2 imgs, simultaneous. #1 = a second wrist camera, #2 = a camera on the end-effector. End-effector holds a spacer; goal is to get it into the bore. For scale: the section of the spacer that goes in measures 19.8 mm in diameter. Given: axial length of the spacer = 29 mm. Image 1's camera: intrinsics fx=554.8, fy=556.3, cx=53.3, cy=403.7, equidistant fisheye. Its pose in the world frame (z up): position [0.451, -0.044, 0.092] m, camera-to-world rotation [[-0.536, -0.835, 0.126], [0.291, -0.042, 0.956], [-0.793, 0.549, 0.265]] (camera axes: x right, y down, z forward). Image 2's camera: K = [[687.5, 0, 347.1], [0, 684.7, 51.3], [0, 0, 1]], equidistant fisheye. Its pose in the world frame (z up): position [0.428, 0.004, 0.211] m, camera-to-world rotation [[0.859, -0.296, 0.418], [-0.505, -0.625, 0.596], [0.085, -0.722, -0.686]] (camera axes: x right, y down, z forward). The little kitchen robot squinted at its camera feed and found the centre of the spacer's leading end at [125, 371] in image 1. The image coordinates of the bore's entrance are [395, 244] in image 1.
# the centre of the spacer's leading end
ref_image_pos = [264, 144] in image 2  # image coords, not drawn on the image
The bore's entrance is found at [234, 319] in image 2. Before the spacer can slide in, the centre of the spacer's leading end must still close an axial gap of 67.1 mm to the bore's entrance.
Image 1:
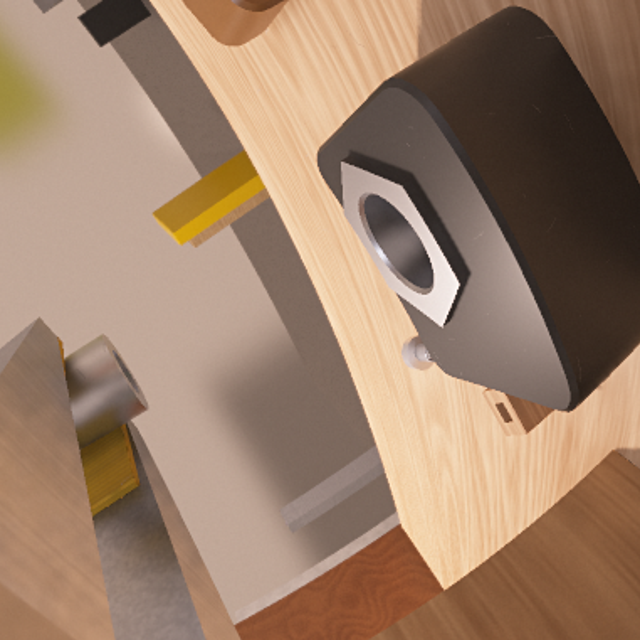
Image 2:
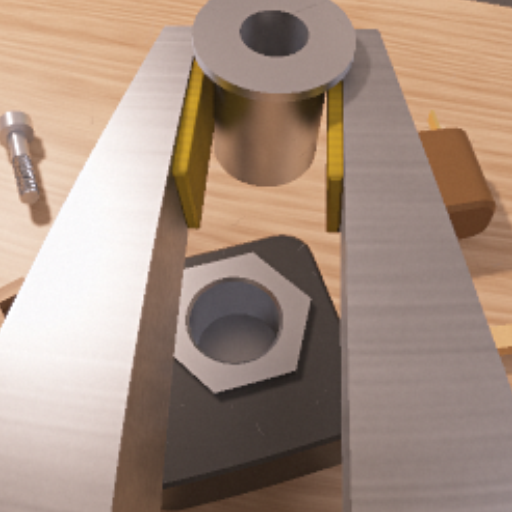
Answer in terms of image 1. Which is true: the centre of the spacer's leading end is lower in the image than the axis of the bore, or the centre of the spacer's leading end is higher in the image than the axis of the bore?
Higher
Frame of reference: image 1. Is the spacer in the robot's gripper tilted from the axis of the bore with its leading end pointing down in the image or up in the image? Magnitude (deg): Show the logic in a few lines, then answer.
Leading end at [125, 371]
10 mm back along its center line: [88, 394]
If it were straight, that would be at [89, 396]
The difference has a component of 2.2 px up in the image
At about 4.41 px/mm, that's 2.2 / 4.41 = 0.5 mm
Its back end leans asin(0.5 / 10) = 3° that way, so its leading end points down in the image
Final answer: 3° down
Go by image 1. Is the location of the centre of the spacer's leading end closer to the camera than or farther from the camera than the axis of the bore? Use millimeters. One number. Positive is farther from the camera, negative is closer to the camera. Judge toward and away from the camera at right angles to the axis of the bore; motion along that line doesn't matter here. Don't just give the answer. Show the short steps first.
Image 1: leading end at [125, 371], bore at [395, 244]
Image 2: leading end at [264, 144], bore at [234, 319]
Let g be the gap along the axis, d the offset away from image 1's camera, and s the offset downward in image 1
s ≈ -10.9 mm
In image 1 it looks 62.7 mm out along the axis: 0.92 g + 0.39 d + 0.02 s = 62.7
In image 2 it looks 32.5 mm out along the axis: 0.41 g + 0.88 d - 0.24 s = 32.5
Solving: g = 67.3 mm, d = 2.6 mm
Final answer: 2.6
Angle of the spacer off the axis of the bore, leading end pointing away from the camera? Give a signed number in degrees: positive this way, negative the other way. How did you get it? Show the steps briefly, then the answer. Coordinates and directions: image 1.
Leading end at [125, 371]
10 mm back along its center line: [88, 394]
If it were straight, that would be at [89, 396]
The difference has a component of 0.2 px closer to the camera
At about 0.93 px/mm, that's 0.2 / 0.93 = 0.2 mm
Its back end leans asin(0.2 / 10) = 1° that way, so its leading end points farther from the camera
Final answer: 1
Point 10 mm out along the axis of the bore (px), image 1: [362, 267]
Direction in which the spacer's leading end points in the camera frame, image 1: [0.82, -0.51, -0.24]
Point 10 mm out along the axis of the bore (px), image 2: [232, 303]
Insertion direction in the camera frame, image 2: [-0.08, 0.72, 0.69]
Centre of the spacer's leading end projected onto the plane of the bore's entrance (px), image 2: [267, 296]
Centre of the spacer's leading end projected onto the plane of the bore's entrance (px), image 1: [363, 206]
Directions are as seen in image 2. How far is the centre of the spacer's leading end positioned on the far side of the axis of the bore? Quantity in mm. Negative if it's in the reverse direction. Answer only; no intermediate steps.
6.2
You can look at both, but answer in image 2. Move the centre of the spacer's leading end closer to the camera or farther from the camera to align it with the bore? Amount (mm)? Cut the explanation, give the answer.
6.2 mm closer
